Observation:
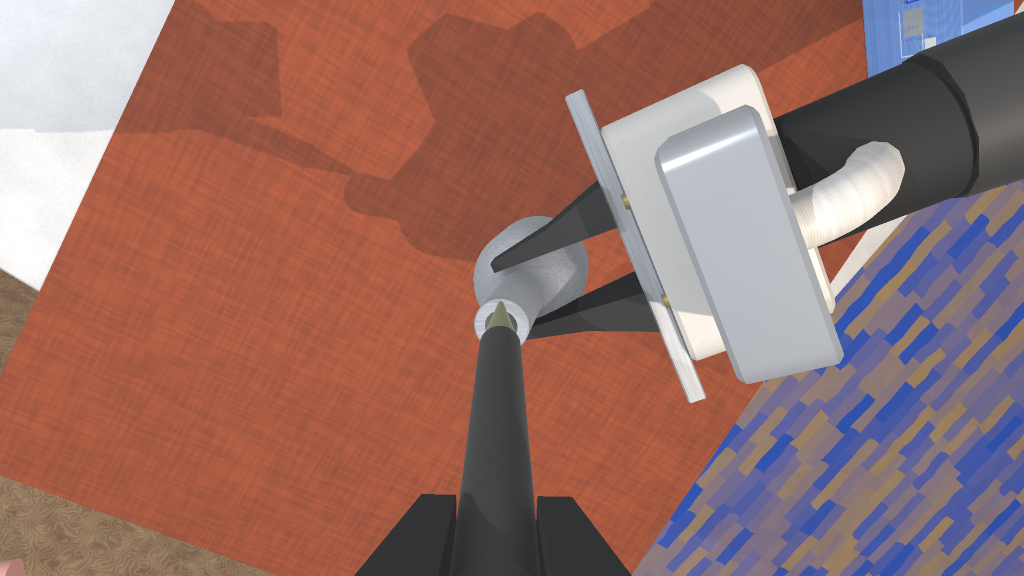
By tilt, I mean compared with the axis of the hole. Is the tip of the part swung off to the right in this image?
No.

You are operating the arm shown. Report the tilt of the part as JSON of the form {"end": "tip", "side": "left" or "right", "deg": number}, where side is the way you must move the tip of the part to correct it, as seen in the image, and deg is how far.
{"end": "tip", "side": "right", "deg": 10.7}

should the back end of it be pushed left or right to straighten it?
left

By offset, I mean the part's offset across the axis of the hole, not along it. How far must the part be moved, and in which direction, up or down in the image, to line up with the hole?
7.1 mm down

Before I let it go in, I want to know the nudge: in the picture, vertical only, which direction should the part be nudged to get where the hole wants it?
Down

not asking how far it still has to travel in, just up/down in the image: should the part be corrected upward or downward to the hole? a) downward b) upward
a
